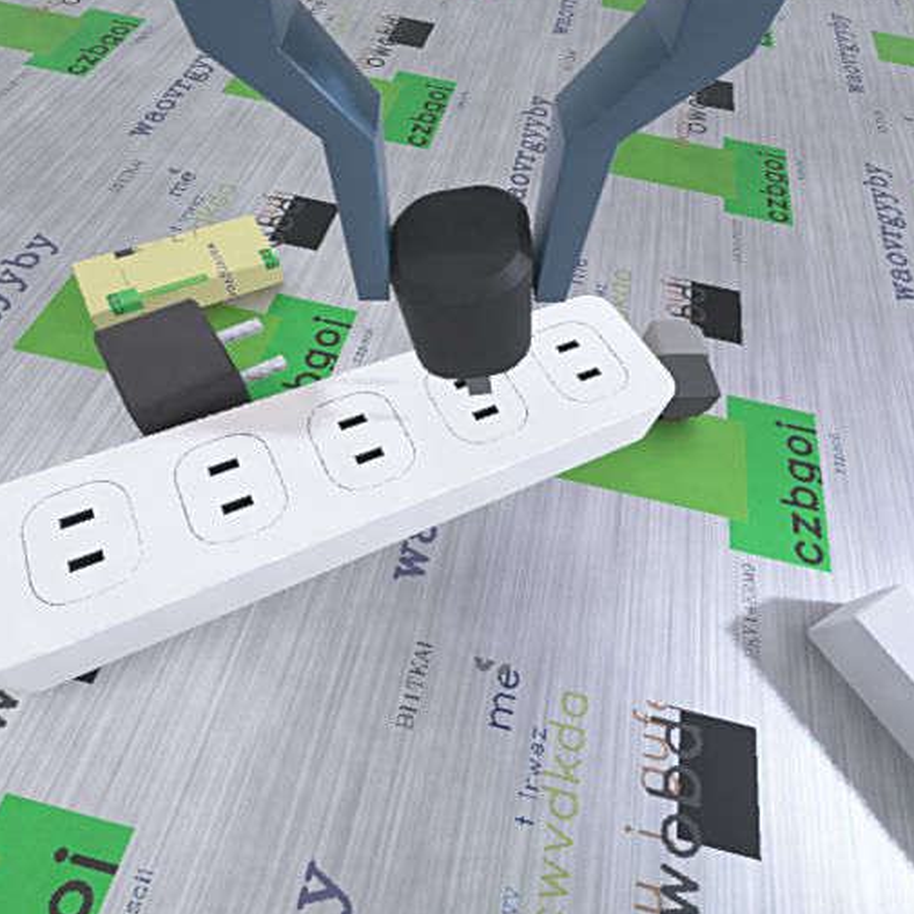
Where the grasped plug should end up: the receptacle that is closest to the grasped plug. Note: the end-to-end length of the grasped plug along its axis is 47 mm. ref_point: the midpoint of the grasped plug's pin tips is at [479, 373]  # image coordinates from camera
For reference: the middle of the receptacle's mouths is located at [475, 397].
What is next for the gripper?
Swing the grasped plug's top 11° right and 10° away from the camera, pivoting on its tip. Roll it 26° counterclockwise, as seen from its top. Move the grasped plug 4.5 mm away from the camera. Then guide it straight in.
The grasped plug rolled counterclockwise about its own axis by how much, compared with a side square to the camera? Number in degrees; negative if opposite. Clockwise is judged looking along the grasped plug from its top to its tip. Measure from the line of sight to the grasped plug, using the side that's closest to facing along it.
-6
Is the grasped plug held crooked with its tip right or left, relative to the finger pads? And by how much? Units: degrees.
Right, 10°
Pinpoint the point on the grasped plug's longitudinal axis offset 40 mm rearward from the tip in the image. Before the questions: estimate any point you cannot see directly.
[461, 263]
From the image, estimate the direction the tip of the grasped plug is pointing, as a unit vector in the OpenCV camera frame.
[0.16, 0.31, 0.94]
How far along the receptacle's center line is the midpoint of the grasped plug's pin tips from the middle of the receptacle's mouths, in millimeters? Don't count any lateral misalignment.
15.8 mm
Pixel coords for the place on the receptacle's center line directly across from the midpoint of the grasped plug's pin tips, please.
[482, 360]
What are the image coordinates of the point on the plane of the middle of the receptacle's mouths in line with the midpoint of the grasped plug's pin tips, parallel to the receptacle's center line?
[473, 408]
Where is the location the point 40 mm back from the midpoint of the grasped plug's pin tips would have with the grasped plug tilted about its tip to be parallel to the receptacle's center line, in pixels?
[505, 241]
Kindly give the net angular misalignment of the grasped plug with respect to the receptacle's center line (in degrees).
15°
